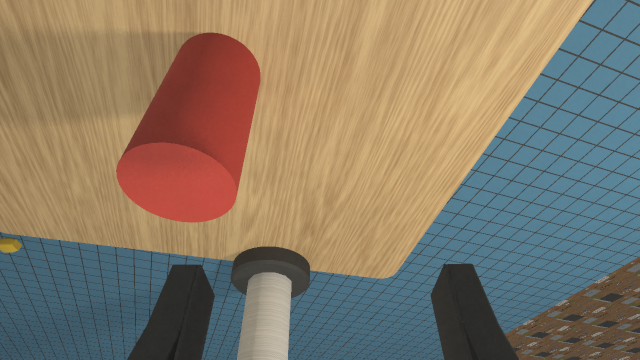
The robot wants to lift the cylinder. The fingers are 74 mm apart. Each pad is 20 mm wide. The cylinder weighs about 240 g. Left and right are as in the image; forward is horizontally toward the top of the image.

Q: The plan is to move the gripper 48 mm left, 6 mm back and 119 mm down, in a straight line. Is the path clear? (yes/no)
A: no

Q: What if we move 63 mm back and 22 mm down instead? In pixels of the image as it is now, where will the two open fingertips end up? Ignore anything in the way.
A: (245, 306) and (398, 305)
